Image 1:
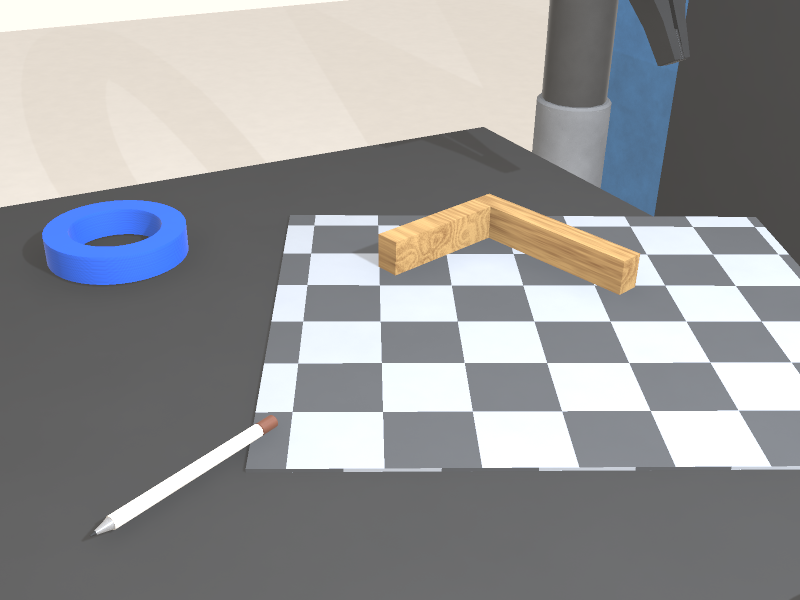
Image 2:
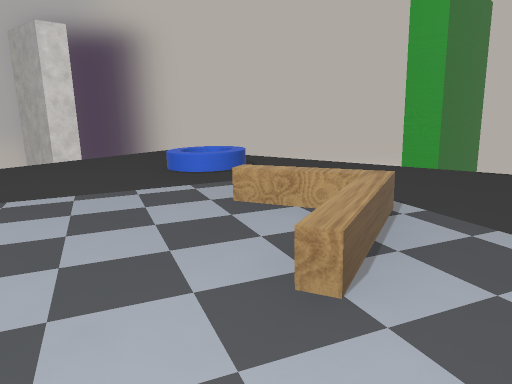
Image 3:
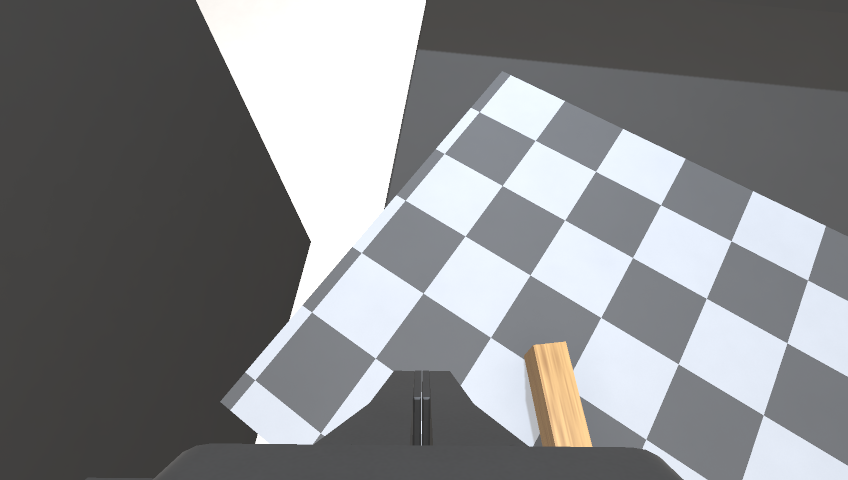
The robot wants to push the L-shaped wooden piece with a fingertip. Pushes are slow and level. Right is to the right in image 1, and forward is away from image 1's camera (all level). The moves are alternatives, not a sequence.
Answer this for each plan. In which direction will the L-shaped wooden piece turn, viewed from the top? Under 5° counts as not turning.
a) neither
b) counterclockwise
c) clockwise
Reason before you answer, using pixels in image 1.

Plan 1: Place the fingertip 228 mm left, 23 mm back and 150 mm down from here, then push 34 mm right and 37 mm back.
Center of mass: [503, 238]
Path: [387, 239] to [427, 259]
Looking along the push, its line passes 70 mm right of the center of mass.
Pushing on the right turns it counterclockwise.
Answer: b

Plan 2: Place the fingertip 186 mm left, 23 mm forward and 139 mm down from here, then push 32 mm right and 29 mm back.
Center of mass: [503, 238]
Path: [435, 207] to [474, 221]
Looking along the push, its line passes 1 mm right of the center of mass.
That leaves almost no lever to turn it.
Answer: a

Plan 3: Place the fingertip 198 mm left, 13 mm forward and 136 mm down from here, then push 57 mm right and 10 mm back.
Center of mass: [503, 238]
Path: [422, 208] to [488, 213]
Looking along the push, its line passes 28 mm left of the center of mass.
Pushing on the left turns it clockwise.
Answer: c

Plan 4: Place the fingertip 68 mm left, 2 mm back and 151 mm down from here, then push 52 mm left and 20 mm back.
Center of mass: [503, 238]
Path: [570, 233] to [513, 242]
Looking along the push, its line passes 2 mm right of the center of mass.
That leaves almost no lever to turn it.
Answer: a
